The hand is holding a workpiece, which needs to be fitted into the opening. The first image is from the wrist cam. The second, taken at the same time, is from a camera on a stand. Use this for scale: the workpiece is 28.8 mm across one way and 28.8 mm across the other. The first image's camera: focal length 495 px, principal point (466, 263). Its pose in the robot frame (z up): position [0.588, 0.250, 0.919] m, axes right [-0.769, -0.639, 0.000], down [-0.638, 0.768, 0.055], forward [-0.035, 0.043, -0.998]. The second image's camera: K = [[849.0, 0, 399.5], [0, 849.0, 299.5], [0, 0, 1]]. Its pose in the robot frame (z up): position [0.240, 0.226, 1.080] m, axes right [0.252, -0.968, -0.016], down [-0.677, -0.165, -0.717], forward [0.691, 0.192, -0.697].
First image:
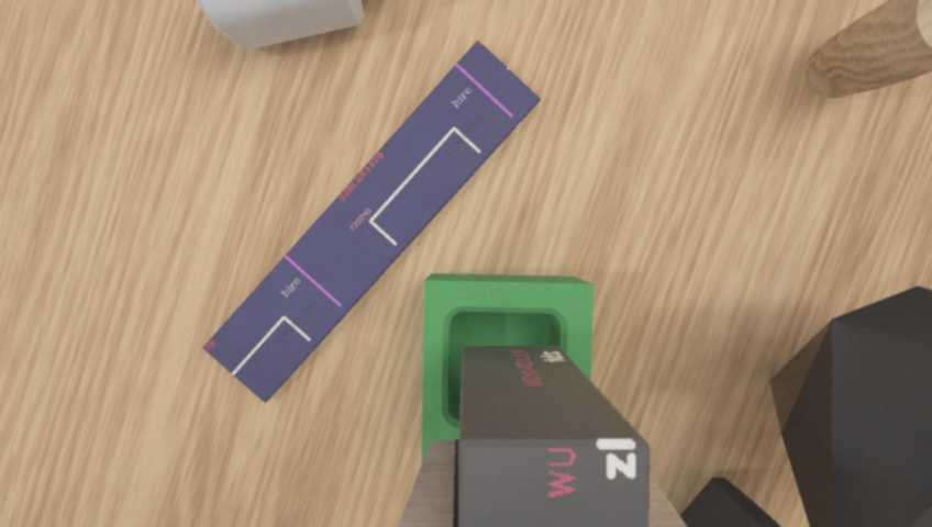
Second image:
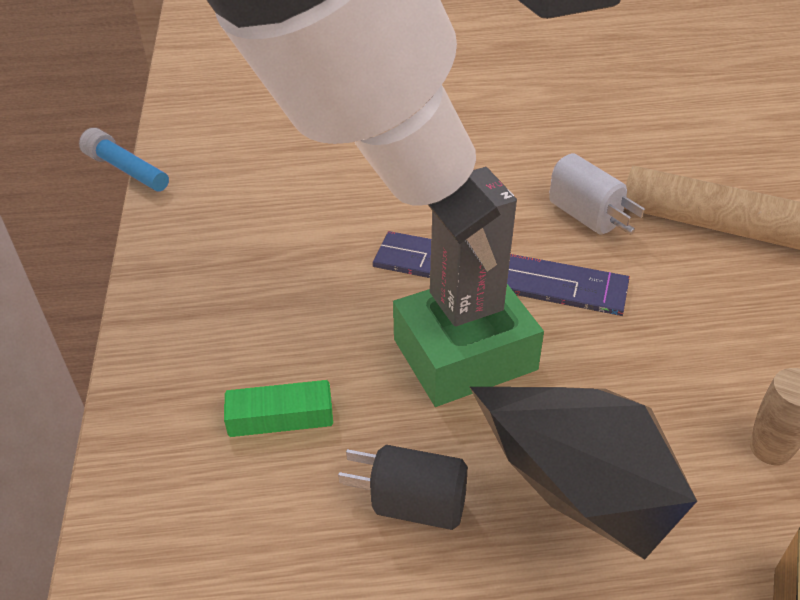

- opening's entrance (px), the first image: (504, 369)
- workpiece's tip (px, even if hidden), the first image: (511, 394)
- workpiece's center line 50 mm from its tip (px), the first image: (535, 473)
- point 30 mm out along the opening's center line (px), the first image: (513, 400)
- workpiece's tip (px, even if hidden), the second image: (466, 301)
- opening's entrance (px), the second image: (471, 312)
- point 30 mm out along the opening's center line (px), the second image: (474, 270)
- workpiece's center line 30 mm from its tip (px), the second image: (469, 256)
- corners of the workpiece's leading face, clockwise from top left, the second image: (430, 292), (476, 277), (502, 310), (455, 326)
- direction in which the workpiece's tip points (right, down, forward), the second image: [0.00, 0.72, 0.69]
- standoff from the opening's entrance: 11.3 mm
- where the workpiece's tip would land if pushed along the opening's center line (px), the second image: (465, 316)
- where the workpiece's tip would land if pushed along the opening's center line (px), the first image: (508, 382)

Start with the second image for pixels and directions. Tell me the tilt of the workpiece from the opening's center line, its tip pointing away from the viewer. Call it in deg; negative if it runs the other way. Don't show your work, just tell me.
-0.5

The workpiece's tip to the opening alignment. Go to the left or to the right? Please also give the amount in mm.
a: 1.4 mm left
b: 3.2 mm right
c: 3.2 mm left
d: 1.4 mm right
b

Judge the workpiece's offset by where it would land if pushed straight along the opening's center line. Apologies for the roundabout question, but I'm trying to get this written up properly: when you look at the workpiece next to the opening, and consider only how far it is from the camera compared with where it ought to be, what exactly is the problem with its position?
It's too close to the camera

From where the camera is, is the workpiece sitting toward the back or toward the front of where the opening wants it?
front

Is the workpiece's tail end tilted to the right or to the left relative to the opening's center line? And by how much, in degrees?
right, 0.9 deg

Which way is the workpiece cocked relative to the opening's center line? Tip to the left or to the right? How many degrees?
left, 0.9 deg
